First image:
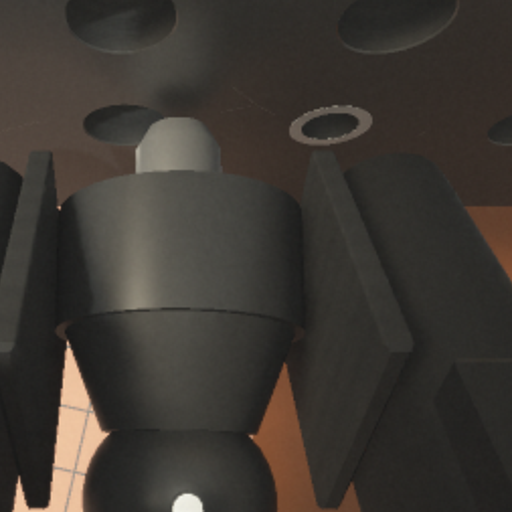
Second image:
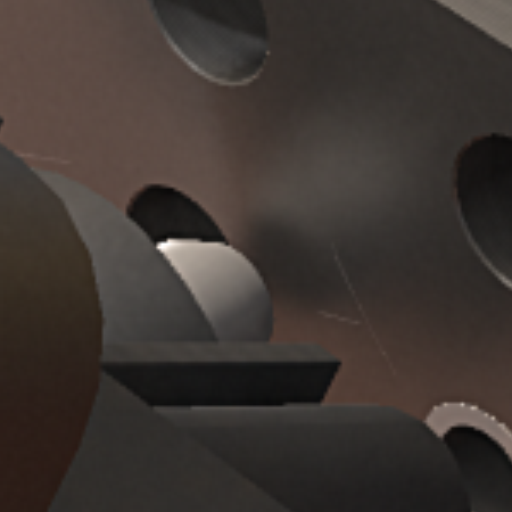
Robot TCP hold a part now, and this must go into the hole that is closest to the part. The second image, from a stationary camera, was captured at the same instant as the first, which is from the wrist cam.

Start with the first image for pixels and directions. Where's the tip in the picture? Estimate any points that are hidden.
(178, 132)

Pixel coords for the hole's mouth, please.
(125, 126)

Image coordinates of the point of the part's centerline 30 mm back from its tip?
(178, 406)

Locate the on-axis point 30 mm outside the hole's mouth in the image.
(123, 386)

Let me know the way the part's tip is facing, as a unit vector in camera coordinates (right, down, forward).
[0.02, -0.95, 0.31]

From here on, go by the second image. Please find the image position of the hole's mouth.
(183, 260)

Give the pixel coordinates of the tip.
(232, 296)

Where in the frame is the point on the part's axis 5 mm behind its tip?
(169, 331)

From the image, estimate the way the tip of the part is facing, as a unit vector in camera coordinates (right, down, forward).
[0.79, -0.42, 0.44]

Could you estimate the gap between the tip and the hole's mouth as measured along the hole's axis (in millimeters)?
2.1 mm

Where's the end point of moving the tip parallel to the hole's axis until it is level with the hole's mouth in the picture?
(259, 279)

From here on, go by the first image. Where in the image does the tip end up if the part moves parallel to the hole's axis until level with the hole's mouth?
(178, 115)

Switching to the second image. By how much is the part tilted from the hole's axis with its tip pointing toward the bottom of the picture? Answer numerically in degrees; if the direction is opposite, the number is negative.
2

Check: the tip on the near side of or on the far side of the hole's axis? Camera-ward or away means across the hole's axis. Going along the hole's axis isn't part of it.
near side

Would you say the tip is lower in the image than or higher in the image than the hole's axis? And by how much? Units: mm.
lower, 3.3 mm

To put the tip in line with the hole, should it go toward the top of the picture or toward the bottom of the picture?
up

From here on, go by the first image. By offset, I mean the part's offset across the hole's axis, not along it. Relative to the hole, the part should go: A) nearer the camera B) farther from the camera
B

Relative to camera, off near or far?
Near
